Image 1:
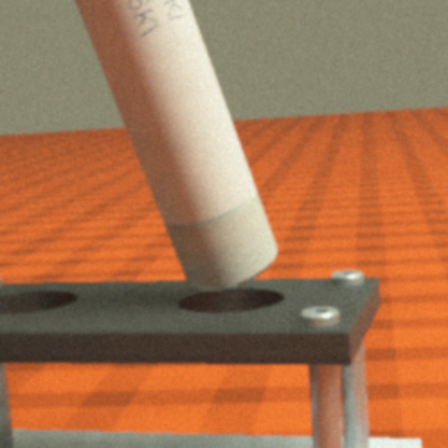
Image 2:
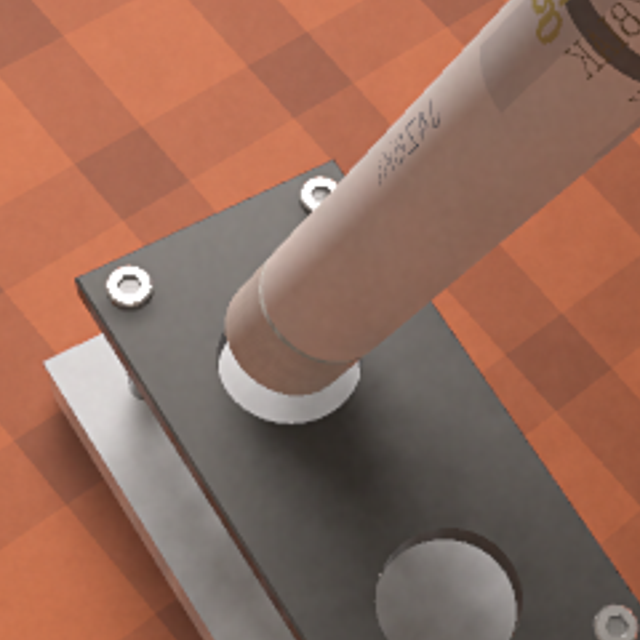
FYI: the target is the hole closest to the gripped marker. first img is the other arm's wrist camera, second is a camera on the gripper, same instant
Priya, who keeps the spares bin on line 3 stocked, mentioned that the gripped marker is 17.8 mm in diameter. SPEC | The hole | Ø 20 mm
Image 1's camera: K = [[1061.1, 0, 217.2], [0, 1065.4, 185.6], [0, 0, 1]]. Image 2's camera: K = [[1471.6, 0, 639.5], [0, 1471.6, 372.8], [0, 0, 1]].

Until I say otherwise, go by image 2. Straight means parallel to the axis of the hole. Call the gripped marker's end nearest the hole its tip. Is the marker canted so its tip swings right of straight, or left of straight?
Left
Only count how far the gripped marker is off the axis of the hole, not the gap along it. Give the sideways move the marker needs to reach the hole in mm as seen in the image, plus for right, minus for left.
+1 mm
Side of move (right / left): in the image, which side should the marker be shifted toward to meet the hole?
Right
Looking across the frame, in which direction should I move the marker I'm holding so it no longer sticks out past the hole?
To the right.
